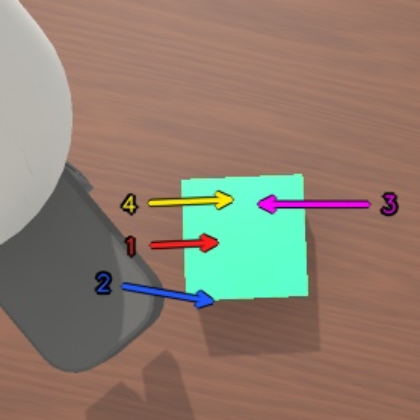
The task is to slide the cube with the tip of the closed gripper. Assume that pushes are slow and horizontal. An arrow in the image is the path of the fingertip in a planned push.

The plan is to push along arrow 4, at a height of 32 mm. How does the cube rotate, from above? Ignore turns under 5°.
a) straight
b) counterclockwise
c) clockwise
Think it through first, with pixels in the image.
The push goes from (150, 203) to (229, 199).
In the image, it goes mostly right.
The center of mass is at (244, 240).
The push's line passes above the center of mass.
Pushing right, above the center of mass, turns it clockwise.
Answer: c
